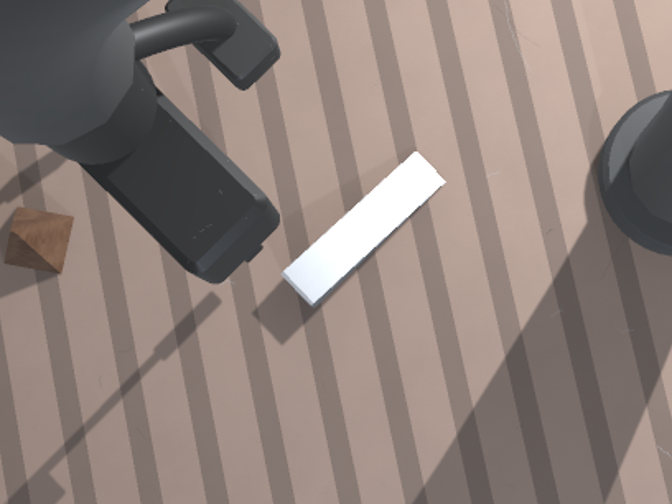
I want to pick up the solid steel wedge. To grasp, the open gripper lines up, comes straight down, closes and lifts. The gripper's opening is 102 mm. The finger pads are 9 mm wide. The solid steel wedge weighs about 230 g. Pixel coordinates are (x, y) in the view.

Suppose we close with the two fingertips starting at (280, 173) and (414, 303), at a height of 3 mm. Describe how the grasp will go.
It's held firmly, and lifts cleanly.
